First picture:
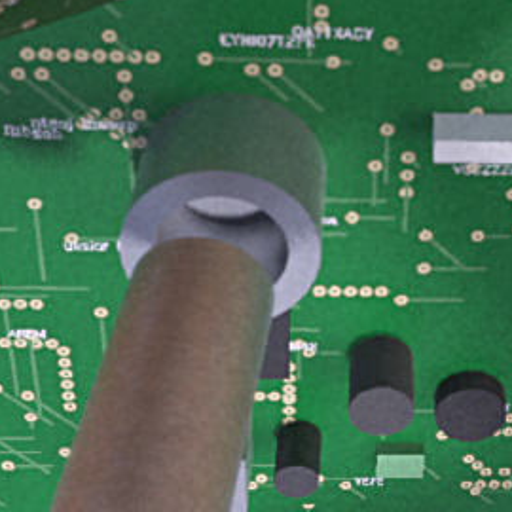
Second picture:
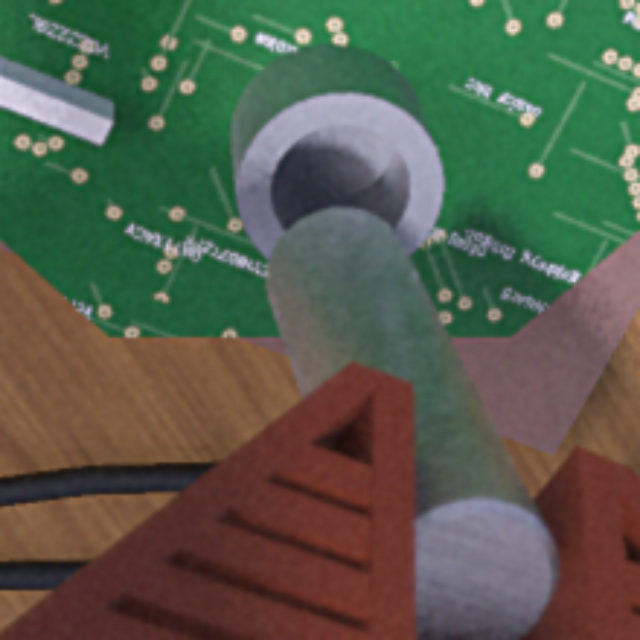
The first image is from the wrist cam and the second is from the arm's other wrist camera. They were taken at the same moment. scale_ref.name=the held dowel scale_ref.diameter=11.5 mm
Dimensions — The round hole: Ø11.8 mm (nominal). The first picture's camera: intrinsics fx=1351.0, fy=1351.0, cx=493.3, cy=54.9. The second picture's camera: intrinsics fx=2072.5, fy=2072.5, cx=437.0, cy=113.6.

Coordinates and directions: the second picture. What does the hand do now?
Swing the held dowel's back end 5° left, pivoting on its tip. Shift the held dowel 1.8 mm right and 2.9 mm towards the camera. Then guide it straight in.
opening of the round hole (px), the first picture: (220, 251)
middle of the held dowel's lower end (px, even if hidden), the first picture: (204, 286)
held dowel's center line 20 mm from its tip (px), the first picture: (148, 489)
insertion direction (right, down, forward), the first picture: [-0.07, -0.51, 0.86]
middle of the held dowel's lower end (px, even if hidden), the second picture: (335, 270)
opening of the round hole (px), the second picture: (340, 190)
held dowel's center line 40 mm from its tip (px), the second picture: (450, 541)
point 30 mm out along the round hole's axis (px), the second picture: (380, 362)
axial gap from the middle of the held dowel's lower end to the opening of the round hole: 8.6 mm
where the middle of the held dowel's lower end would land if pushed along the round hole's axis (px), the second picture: (326, 225)
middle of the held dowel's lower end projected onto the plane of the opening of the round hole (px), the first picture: (216, 220)
